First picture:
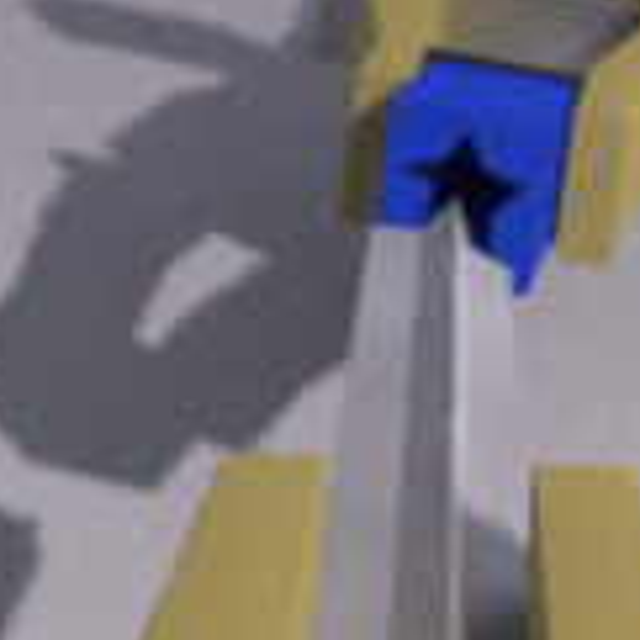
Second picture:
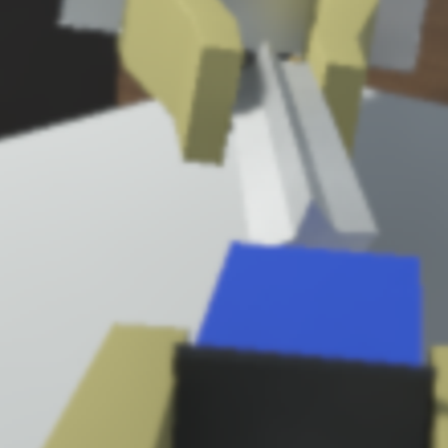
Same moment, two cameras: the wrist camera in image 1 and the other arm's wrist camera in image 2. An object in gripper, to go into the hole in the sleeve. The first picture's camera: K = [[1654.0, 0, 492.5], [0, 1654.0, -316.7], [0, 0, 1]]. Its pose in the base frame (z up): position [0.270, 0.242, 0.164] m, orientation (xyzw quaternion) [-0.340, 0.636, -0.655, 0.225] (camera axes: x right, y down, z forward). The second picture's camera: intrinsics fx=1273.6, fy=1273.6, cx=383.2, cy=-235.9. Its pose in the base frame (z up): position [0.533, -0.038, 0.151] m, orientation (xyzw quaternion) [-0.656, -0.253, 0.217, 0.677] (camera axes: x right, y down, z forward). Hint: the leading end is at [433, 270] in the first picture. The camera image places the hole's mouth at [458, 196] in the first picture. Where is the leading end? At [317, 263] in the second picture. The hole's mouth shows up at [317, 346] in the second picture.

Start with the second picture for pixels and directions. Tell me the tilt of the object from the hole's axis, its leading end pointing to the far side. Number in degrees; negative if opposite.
-2.2
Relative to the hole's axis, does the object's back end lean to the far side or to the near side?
far side
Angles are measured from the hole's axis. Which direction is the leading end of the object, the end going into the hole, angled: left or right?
right
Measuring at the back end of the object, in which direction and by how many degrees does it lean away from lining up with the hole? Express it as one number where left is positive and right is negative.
+10.5°
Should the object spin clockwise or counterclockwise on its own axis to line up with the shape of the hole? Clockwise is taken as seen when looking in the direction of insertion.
counterclockwise
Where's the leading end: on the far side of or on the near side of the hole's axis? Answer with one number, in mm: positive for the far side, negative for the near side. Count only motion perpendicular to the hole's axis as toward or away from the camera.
1.6
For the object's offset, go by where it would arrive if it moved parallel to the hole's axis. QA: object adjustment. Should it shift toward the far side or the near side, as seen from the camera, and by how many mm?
Near side, 1.6 mm
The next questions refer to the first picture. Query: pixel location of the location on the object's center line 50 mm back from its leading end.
[422, 468]
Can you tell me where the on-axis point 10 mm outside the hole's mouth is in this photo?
[445, 217]
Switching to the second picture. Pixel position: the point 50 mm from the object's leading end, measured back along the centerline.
[287, 150]
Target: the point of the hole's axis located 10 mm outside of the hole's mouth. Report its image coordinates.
[323, 308]
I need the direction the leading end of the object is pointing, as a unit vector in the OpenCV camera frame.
[0.16, 0.02, -0.99]
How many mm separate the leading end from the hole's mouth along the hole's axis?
26.6 mm
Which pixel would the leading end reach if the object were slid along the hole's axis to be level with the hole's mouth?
[300, 356]
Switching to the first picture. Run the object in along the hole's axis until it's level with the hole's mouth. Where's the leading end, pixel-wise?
[471, 209]
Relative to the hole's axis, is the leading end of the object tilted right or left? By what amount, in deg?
left, 10.3 deg
